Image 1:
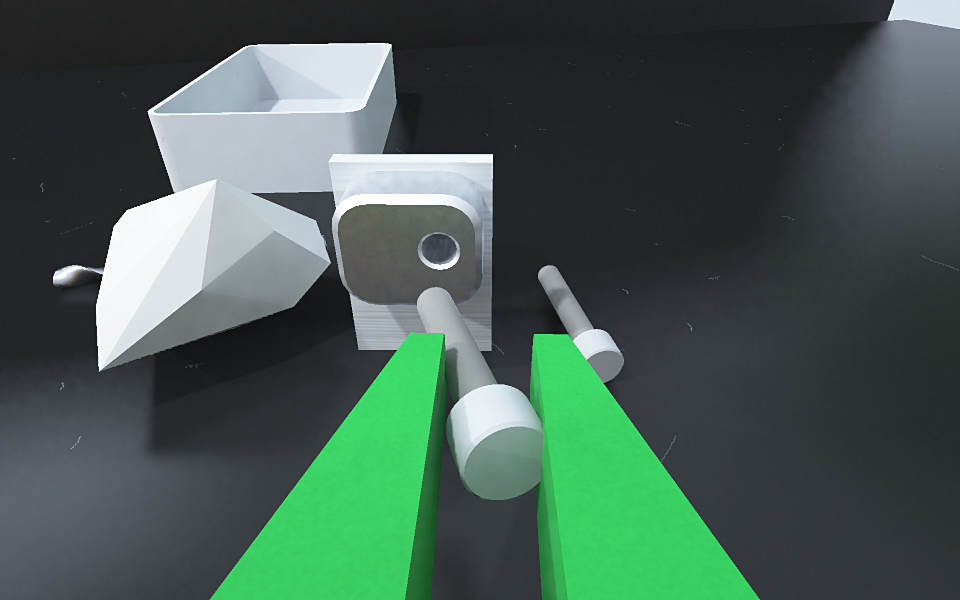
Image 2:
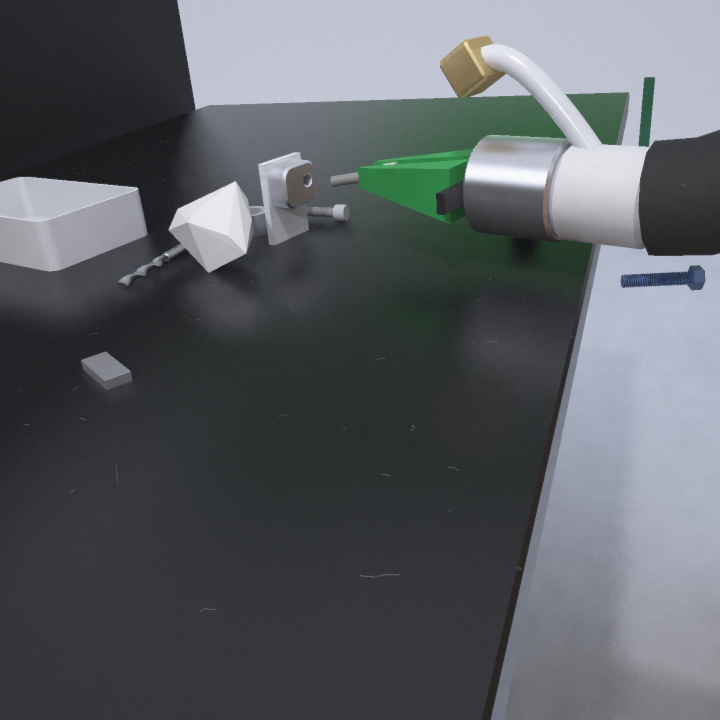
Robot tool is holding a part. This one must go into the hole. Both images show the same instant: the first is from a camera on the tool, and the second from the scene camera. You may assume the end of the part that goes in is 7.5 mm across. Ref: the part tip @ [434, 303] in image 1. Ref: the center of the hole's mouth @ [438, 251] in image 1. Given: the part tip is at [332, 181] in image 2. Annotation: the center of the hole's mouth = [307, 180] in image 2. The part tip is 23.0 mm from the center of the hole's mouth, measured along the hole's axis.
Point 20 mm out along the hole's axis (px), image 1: [431, 297]
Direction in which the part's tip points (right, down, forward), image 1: [-0.26, -0.42, 0.87]
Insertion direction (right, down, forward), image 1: [0.02, -0.56, 0.83]
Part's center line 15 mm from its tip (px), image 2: [351, 178]
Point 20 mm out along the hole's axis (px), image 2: [328, 182]
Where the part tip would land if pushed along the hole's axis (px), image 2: [308, 179]
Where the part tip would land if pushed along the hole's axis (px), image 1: [442, 249]

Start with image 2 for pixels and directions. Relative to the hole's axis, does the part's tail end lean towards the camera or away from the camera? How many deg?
Away, 13.5 deg

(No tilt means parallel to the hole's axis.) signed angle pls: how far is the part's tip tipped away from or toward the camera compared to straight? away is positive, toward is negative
-13.5°

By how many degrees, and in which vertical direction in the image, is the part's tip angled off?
12.9° down

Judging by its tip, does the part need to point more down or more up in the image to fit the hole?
up

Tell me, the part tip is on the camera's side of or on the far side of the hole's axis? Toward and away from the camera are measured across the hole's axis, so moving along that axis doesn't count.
Far side

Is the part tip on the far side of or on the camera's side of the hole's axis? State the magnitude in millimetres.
Far side, 1 mm

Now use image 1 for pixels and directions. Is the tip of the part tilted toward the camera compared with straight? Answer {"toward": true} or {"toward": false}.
{"toward": false}

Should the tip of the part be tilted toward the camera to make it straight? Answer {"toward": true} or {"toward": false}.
{"toward": true}
